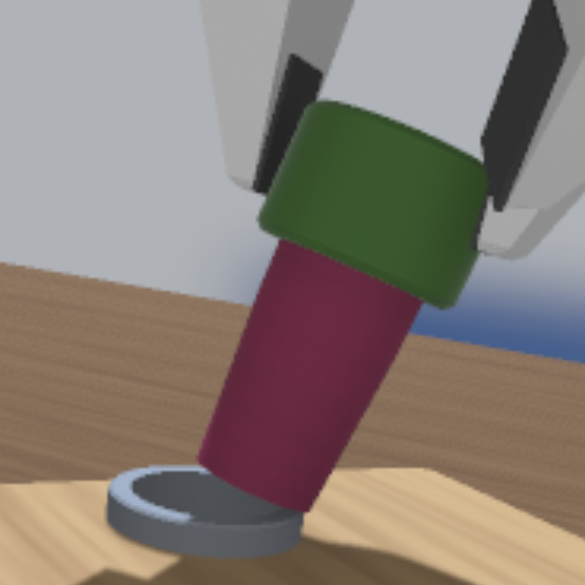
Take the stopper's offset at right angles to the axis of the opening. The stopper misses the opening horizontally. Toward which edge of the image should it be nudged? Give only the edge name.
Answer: left
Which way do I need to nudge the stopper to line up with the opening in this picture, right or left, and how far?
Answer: Left, 5.8 mm
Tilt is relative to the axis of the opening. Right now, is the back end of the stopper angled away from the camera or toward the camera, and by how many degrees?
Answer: Away from the camera, 6 degrees
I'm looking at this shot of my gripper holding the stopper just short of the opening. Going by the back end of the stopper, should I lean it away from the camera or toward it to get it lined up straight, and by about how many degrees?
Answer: Toward the camera, 6°
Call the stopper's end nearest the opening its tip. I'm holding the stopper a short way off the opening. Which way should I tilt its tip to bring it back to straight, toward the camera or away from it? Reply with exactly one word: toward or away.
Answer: away
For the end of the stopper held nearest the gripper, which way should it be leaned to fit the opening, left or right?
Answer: left
